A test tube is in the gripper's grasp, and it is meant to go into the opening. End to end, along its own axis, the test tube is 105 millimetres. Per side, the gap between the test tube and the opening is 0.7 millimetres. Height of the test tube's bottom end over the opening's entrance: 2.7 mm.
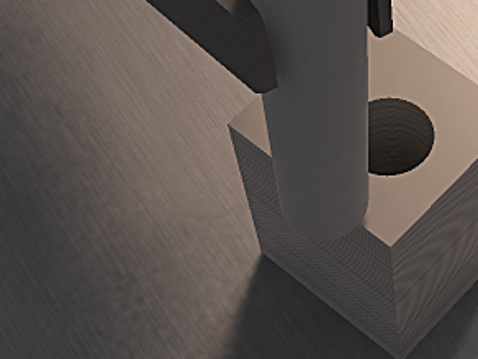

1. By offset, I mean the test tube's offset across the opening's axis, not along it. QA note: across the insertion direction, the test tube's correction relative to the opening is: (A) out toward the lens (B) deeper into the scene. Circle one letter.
B
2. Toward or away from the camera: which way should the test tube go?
Away from the camera
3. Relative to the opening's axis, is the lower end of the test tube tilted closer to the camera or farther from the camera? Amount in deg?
farther, 7.7°
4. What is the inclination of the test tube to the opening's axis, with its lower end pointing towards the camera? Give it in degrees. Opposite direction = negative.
-7.7
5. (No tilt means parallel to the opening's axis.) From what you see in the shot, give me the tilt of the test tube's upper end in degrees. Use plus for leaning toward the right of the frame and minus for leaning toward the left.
2.2°
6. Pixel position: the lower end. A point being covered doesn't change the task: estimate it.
[324, 200]
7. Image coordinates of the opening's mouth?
[388, 136]
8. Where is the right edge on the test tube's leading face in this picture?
[364, 196]
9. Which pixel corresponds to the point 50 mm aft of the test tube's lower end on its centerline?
[312, 60]
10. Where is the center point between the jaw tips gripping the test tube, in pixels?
[326, 33]
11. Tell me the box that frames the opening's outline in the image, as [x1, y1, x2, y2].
[342, 97, 434, 175]
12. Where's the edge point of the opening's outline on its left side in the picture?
[342, 141]
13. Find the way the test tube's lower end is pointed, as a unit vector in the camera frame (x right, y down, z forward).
[-0.04, 0.39, 0.92]
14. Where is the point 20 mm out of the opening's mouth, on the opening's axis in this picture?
[383, 71]
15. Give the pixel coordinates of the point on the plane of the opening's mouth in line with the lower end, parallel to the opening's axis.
[325, 208]
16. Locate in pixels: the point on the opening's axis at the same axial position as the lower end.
[387, 128]
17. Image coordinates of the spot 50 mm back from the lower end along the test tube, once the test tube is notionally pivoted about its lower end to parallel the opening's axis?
[294, 22]
